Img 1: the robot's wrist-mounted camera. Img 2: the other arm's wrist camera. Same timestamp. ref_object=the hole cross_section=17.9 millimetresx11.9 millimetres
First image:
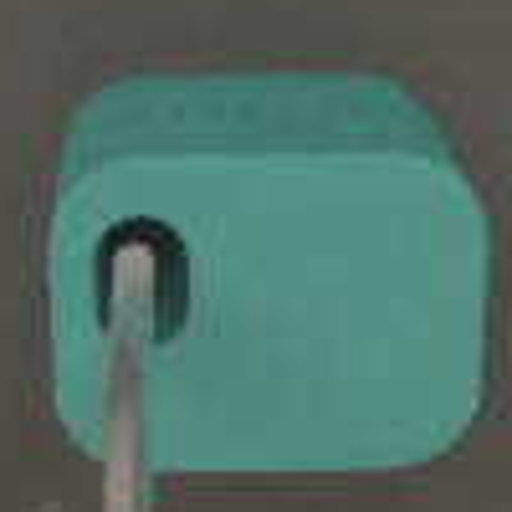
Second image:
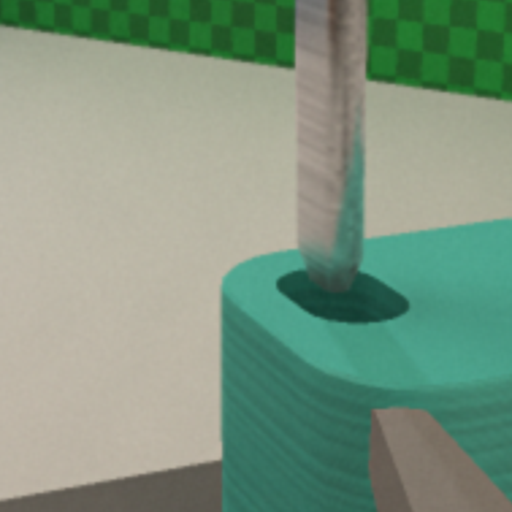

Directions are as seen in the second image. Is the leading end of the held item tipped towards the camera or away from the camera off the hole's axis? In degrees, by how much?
0°
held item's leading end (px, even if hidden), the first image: (135, 275)
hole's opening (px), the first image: (141, 283)
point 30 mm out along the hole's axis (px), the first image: (141, 370)
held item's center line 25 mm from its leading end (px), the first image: (132, 343)
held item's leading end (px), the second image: (329, 282)
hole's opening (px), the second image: (341, 294)
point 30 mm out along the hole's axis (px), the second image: (346, 28)
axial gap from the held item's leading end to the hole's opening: 1.0 mm
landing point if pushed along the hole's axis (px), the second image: (329, 290)
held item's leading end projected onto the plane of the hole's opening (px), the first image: (135, 273)
